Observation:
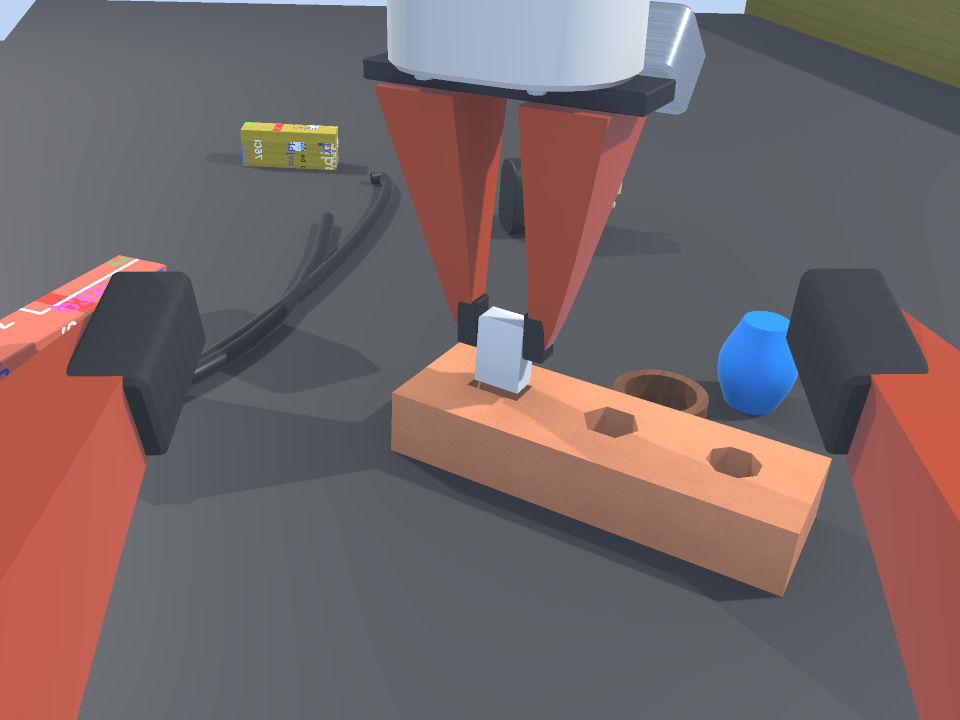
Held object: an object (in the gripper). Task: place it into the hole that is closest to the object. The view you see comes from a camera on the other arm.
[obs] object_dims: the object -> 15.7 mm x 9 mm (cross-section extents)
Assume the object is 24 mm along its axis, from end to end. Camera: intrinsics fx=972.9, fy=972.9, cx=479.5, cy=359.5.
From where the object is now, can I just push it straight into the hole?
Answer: Yes. It's lined up and straight, so slide it straight in.
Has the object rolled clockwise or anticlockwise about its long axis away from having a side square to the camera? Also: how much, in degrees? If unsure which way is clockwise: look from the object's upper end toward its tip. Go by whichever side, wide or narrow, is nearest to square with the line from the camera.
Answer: Clockwise, 26 degrees
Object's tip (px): [502, 382]
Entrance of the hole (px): [499, 385]
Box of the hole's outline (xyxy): [467, 370, 532, 401]
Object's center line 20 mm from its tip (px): [506, 327]
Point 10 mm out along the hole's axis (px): [502, 358]
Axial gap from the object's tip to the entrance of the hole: 1.2 mm
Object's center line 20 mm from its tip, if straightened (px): [506, 327]
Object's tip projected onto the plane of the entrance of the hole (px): [501, 385]
